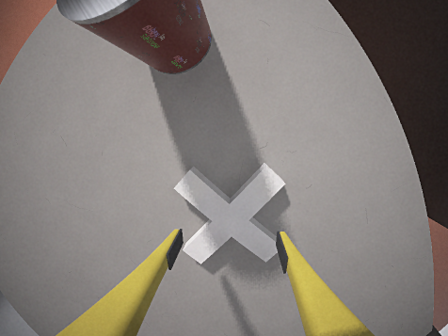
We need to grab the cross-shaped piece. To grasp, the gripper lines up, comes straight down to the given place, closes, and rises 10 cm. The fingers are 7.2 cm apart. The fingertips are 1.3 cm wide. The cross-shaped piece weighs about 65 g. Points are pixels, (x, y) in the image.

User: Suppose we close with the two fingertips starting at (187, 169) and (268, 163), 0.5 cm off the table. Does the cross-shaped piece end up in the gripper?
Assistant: No
